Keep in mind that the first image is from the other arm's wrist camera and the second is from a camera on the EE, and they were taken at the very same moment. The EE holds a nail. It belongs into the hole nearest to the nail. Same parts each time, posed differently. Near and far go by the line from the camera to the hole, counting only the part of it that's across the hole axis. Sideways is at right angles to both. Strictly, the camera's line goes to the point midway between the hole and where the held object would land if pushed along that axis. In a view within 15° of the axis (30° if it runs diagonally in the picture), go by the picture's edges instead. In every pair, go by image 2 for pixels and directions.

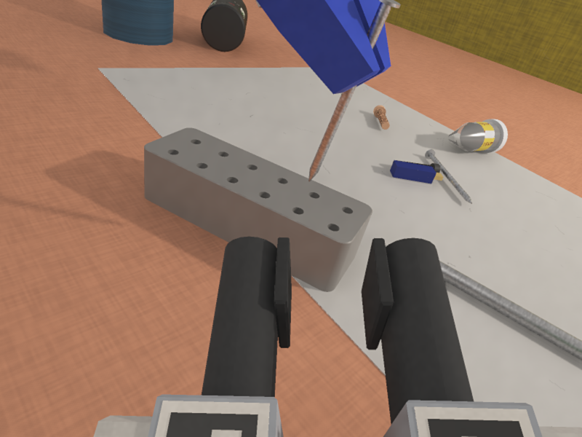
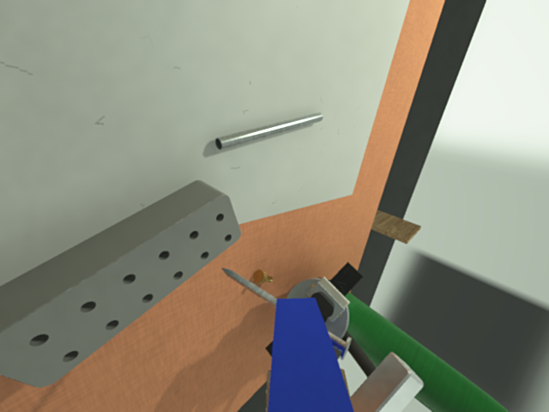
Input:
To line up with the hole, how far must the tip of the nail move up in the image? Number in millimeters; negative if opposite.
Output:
-1.5

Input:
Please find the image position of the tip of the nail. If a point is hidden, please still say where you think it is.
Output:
(222, 268)

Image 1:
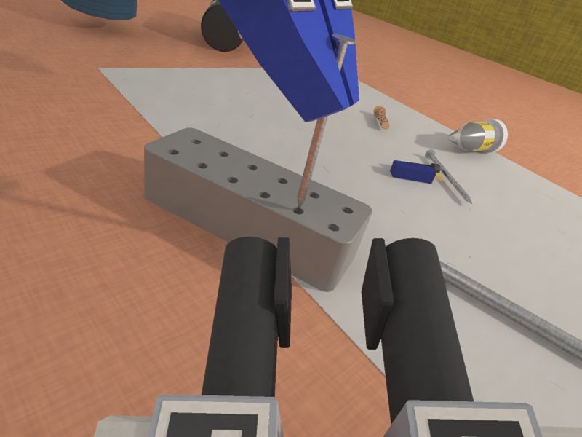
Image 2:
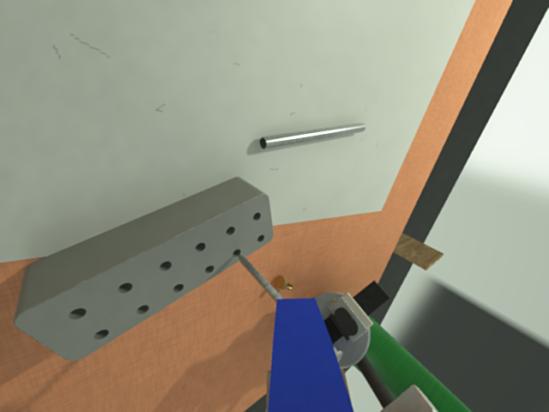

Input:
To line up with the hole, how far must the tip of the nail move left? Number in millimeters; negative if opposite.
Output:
0.0

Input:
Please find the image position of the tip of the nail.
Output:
(237, 254)
